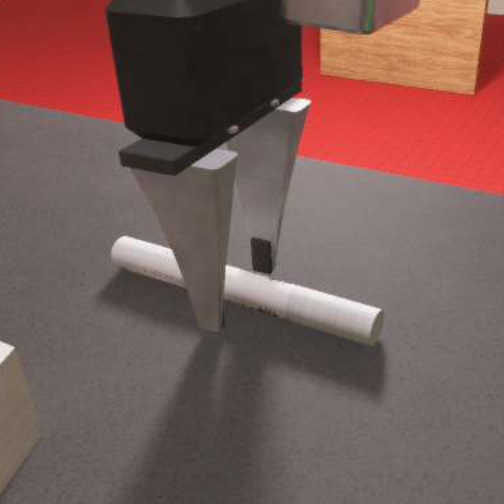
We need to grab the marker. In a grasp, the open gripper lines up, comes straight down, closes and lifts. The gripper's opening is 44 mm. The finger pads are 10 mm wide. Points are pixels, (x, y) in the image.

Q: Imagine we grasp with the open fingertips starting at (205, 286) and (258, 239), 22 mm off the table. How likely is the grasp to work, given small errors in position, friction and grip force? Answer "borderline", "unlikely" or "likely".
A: unlikely
